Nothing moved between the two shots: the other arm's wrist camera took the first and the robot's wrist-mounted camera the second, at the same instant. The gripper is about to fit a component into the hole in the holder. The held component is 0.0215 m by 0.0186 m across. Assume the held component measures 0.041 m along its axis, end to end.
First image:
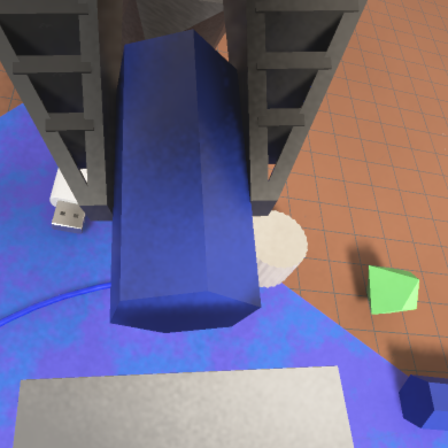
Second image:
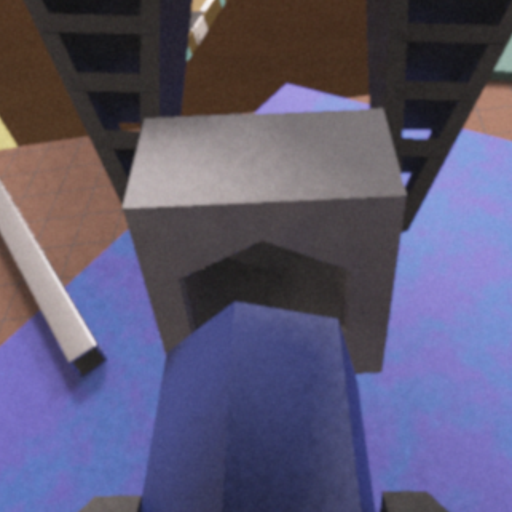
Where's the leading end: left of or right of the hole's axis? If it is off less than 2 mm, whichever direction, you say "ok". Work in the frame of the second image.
ok
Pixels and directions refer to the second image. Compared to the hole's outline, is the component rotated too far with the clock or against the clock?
against
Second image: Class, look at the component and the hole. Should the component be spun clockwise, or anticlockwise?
clockwise
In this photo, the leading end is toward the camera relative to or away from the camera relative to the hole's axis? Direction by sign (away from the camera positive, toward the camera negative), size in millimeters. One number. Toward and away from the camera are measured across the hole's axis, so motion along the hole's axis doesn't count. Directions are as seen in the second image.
-3.7
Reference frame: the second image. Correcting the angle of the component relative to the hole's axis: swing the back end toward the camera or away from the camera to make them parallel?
away
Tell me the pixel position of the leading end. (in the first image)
(183, 315)
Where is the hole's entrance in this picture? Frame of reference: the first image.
(183, 403)
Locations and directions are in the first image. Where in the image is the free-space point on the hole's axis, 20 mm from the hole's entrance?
(177, 270)
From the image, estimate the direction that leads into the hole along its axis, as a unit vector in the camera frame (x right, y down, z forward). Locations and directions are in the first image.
[0.06, 0.90, -0.43]
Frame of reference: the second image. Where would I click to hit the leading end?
(264, 367)
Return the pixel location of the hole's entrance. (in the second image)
(267, 306)
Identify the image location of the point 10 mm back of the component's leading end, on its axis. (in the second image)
(264, 454)
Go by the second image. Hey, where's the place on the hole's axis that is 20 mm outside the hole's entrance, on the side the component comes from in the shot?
(269, 464)
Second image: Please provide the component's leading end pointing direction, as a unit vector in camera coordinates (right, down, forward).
[-0.03, -0.59, 0.80]
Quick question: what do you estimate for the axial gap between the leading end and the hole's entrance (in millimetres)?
11.1
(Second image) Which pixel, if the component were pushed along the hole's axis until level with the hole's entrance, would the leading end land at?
(264, 287)
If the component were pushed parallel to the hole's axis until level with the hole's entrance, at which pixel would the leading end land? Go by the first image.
(186, 398)
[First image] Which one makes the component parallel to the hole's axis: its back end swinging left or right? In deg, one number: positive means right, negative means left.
-1
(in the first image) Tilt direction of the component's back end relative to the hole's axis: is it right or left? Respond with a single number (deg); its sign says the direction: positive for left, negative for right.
-1
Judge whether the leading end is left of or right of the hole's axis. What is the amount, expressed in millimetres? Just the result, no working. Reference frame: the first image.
0.4 mm right
